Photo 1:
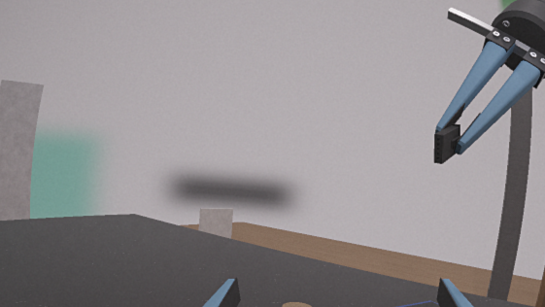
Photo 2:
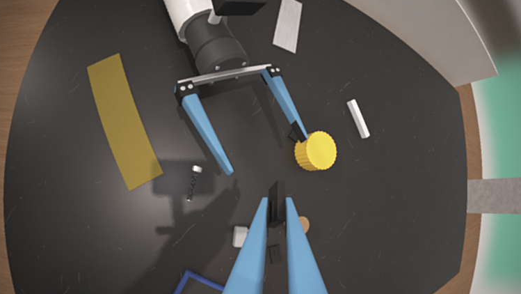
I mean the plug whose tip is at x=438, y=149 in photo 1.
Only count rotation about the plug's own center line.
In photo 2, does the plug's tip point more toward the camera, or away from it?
Away
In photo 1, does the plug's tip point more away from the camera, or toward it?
Toward
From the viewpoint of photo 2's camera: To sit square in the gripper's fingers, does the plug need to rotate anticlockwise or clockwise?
Anticlockwise
